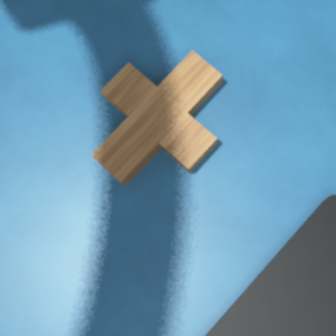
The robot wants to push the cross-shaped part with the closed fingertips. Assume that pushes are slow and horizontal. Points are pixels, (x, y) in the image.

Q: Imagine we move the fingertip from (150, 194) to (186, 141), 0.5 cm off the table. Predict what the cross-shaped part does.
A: It slides, and turns counterclockwise by about 25° (seen from above).
